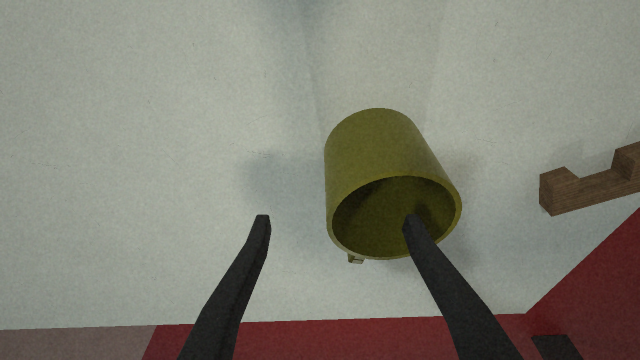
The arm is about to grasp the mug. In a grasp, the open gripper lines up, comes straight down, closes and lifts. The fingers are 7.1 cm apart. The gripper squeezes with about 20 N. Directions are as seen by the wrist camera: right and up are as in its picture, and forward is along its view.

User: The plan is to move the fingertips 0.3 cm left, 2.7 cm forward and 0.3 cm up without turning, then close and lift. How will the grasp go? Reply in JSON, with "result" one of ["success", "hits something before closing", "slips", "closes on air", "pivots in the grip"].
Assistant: {"result": "success"}

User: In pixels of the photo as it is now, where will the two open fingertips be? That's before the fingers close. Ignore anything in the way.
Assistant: [274, 210] and [385, 210]

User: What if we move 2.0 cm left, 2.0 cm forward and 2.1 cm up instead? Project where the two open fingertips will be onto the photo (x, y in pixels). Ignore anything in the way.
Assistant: [244, 183] and [360, 182]

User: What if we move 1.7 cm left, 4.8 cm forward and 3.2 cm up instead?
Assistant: [260, 167] and [358, 167]

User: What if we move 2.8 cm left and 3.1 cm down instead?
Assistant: [218, 281] and [352, 280]

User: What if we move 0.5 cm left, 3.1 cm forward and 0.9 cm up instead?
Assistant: [271, 201] and [380, 200]

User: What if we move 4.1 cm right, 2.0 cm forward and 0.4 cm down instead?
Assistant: [344, 225] and [460, 224]

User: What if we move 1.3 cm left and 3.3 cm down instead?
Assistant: [246, 284] and [379, 283]

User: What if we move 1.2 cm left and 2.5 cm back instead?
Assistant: [230, 232] and [393, 232]

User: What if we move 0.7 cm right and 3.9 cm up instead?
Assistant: [283, 150] and [416, 149]
